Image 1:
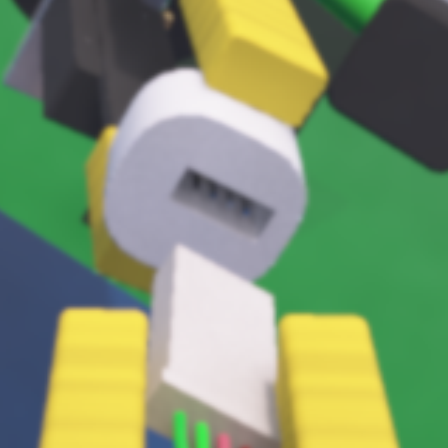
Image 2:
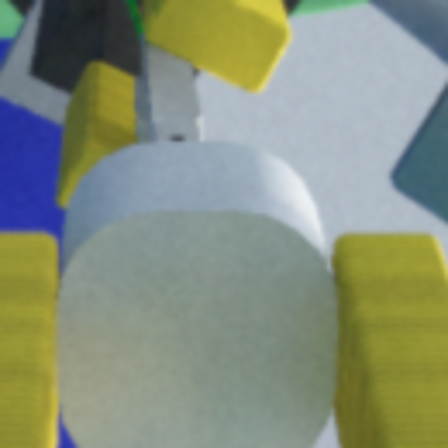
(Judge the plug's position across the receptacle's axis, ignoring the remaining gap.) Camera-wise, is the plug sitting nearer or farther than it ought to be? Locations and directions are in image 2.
farther
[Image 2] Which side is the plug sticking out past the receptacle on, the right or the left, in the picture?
left
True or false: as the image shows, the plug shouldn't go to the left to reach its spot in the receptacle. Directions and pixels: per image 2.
True
